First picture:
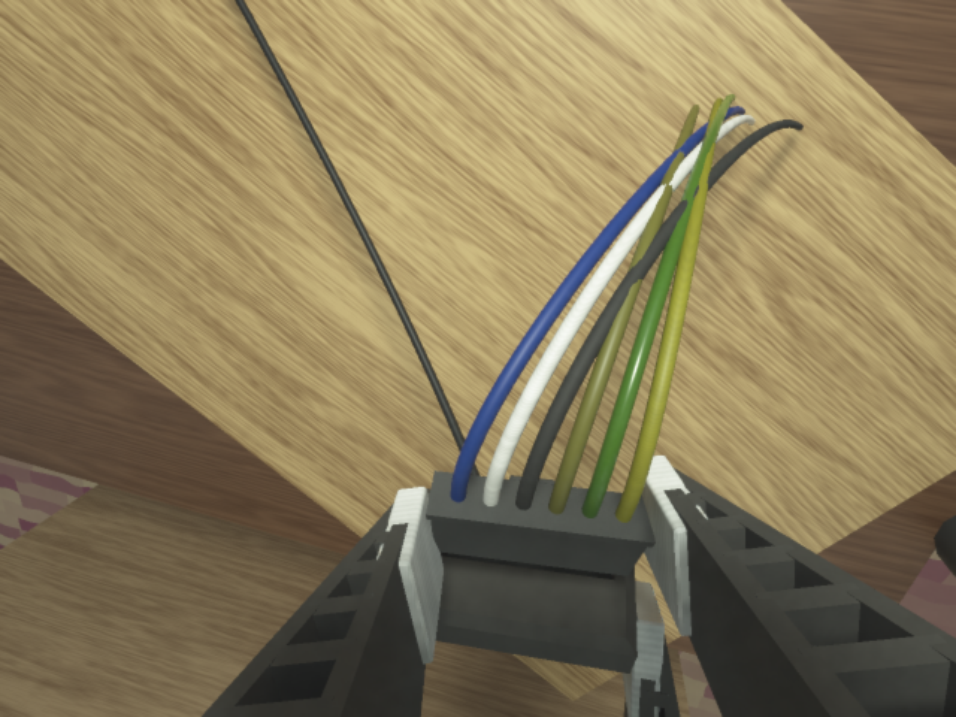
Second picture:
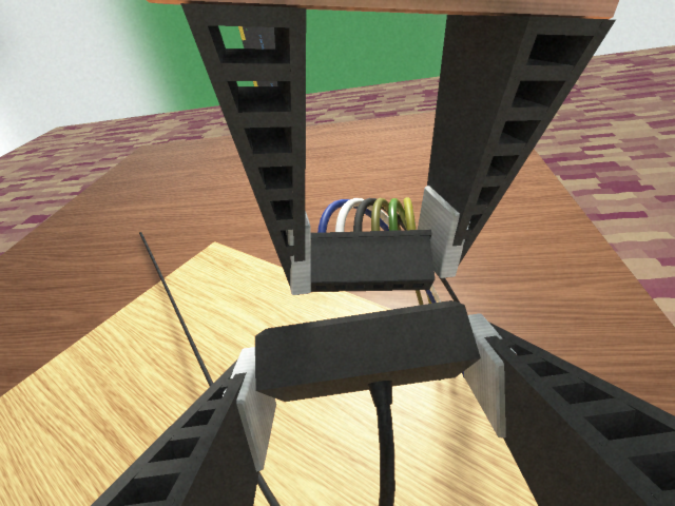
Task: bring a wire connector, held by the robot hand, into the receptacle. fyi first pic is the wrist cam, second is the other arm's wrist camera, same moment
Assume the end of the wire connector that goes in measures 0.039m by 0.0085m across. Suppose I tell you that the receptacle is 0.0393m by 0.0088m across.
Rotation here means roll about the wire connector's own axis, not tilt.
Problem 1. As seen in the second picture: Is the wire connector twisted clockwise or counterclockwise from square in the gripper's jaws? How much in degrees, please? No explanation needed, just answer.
counterclockwise, 11°
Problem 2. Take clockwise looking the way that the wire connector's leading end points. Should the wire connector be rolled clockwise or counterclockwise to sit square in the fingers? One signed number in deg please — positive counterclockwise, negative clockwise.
+11
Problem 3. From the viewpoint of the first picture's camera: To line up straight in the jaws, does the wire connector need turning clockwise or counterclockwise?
counterclockwise
